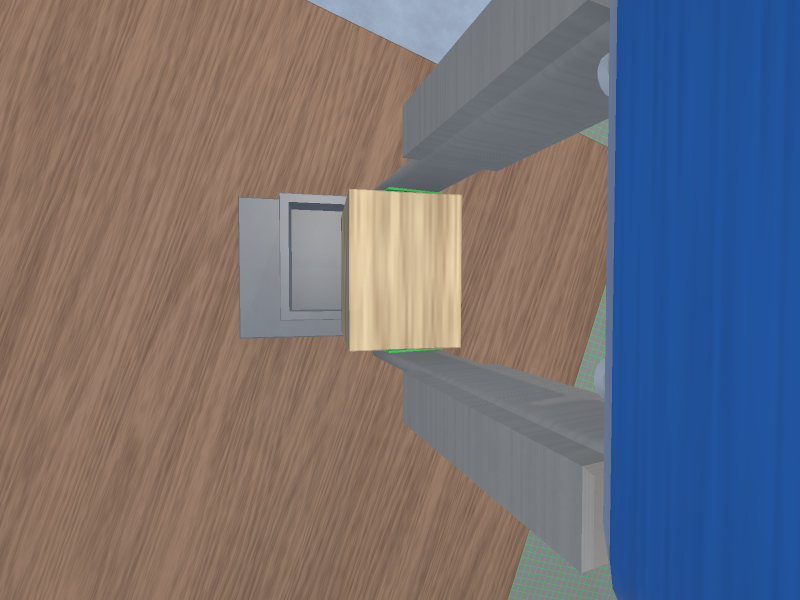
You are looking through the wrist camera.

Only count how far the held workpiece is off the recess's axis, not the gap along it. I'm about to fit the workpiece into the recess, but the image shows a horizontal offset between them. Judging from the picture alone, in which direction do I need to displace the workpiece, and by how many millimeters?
Left, 26.0 mm.
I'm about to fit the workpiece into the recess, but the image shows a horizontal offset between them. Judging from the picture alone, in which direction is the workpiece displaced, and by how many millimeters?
Right, 26.0 mm.
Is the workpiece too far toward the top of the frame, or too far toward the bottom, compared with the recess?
Too far toward the bottom
